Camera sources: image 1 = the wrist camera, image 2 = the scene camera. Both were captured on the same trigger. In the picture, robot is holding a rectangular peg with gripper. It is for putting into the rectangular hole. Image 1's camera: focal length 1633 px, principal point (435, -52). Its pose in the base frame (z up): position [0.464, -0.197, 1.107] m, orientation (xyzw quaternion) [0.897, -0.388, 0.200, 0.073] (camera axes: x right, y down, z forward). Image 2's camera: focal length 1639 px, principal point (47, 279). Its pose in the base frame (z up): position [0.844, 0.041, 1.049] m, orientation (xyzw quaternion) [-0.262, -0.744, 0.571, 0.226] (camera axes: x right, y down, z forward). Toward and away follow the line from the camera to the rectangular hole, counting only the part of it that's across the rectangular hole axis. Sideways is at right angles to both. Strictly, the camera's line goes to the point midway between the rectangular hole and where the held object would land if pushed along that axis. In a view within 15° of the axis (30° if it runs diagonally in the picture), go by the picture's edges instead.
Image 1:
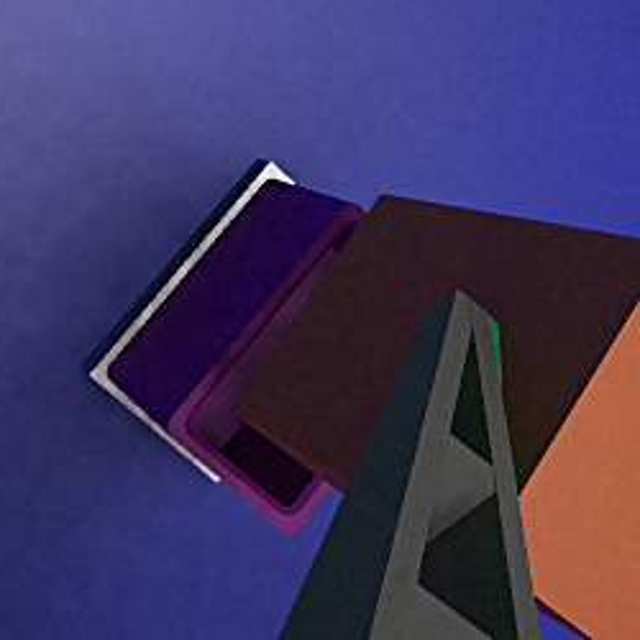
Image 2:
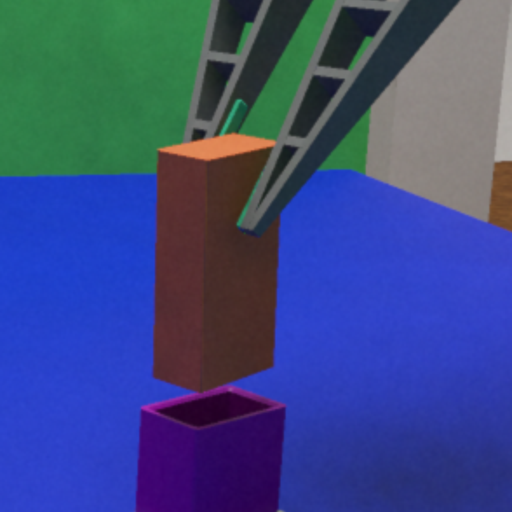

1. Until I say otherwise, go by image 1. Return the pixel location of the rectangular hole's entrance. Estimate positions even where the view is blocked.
(322, 366)
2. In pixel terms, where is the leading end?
(361, 339)
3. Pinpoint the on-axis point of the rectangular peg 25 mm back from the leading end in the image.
(443, 370)
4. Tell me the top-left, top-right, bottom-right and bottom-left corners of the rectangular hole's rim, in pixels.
(352, 223), (446, 312), (290, 512), (187, 425)
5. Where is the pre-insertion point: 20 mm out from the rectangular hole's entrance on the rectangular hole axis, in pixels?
(375, 398)
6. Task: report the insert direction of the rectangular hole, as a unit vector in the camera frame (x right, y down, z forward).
[-0.42, 0.02, 0.91]
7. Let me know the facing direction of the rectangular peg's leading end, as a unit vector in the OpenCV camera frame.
[-0.44, 0.06, 0.89]
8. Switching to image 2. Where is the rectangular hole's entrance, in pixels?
(214, 406)
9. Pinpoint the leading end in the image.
(213, 372)
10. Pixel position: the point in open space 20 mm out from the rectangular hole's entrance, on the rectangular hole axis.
(217, 345)
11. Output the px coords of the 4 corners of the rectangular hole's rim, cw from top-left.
(150, 408), (229, 388), (276, 404), (197, 426)
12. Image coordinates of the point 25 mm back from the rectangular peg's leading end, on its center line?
(216, 294)
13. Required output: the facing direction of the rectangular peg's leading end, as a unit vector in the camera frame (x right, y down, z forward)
[0.00, 0.96, 0.28]
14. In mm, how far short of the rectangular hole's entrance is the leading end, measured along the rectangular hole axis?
13.2 mm
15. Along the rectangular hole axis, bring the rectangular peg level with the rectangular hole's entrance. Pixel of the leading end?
(211, 412)
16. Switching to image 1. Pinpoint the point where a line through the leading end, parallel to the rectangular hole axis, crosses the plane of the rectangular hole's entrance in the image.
(327, 321)
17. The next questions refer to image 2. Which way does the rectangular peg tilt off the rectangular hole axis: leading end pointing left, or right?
Right
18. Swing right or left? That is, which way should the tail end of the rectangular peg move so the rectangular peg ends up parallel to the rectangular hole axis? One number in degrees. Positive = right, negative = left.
+2
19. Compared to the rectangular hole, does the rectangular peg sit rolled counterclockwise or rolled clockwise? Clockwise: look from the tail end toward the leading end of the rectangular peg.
Counterclockwise
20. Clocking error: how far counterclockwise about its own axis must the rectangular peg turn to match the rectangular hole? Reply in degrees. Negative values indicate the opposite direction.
-4
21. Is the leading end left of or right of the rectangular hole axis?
Left
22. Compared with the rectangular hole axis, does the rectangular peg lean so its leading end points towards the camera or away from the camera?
Away
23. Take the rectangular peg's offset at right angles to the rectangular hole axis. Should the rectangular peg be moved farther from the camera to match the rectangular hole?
Yes
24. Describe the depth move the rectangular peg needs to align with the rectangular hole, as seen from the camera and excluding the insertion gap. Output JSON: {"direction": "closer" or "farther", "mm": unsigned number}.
{"direction": "farther", "mm": 6.3}
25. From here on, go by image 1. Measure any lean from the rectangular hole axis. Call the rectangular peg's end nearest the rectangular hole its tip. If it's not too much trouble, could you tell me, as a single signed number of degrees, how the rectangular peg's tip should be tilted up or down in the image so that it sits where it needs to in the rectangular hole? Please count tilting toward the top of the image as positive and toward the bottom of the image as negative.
+3°
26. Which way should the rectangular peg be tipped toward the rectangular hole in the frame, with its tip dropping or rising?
rising
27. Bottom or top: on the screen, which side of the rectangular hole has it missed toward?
top
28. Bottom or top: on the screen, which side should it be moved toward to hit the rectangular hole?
bottom
